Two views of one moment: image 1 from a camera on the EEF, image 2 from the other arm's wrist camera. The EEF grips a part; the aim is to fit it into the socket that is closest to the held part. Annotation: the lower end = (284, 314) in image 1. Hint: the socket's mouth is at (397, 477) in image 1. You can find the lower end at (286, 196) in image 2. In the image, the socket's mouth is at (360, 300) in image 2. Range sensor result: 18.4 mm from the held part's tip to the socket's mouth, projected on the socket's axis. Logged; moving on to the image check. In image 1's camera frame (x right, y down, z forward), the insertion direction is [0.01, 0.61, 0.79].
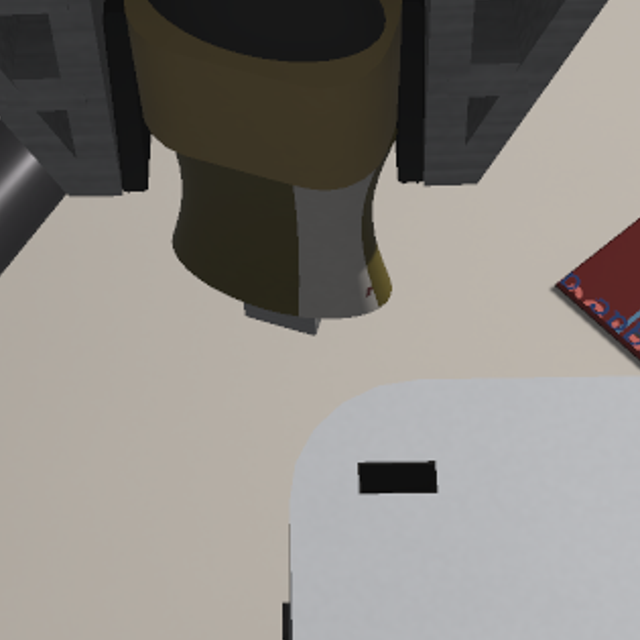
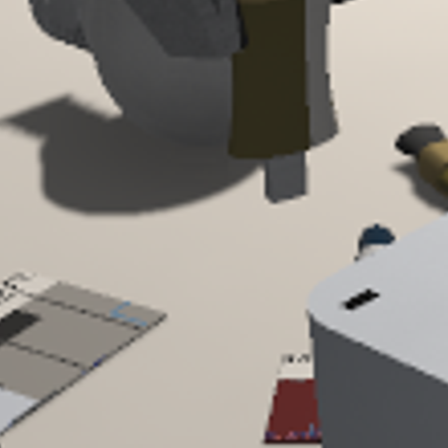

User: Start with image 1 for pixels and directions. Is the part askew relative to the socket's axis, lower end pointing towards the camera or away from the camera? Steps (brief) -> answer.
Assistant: Lower end at (284, 314)
30 mm back along its center line: (269, 104)
If it were straight, that would be at (283, 56)
The difference has a component of 46.4 px towards the camera
At about 12.57 px/mm, that's 46.4 / 12.57 = 3.7 mm
Its tail end leans asin(3.7 / 30) = 7° that way, so its lower end points away from the camera
So: away
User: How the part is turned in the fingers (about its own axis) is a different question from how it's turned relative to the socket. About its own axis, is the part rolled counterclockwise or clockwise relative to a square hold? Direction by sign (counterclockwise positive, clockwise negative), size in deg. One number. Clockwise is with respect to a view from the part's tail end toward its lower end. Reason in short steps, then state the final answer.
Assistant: Across its lower end, its midline runs from (249, 304) to (320, 325)
Square in the fingers, that would run from (247, 316) to (321, 313)
So it's rolled about 19° clockwise
So: -19
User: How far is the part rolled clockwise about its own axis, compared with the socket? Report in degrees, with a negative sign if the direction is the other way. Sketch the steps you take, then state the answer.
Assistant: Across its lower end, its midline runs from (249, 304) to (320, 325)
Matched to the socket, that would run from (247, 316) to (321, 313)
So it's rolled about 19° clockwise
So: 19
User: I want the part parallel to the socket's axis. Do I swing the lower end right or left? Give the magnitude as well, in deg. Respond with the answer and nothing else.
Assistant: 1° left
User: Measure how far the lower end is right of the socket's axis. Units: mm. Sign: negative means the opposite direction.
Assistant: -9.2
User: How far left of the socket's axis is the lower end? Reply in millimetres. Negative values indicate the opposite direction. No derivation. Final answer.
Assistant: 9.2
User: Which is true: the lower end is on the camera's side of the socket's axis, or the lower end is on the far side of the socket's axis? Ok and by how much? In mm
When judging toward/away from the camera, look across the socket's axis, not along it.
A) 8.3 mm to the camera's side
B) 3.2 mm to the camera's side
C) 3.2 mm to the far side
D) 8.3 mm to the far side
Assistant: C
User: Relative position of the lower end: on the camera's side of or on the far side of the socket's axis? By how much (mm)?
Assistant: 3.2 mm to the far side
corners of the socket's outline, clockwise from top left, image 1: (359, 463), (433, 462), (435, 491), (360, 492)
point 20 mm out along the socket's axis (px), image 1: (408, 345)
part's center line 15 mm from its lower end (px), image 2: (281, 93)
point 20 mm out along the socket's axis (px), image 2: (350, 170)
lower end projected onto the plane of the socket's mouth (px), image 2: (299, 315)
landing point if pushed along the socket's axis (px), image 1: (285, 437)
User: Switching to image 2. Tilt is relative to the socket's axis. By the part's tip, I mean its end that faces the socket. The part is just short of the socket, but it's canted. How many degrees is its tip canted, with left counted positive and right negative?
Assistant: +3°
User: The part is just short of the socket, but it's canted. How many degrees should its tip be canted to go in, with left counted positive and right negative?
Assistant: -3°
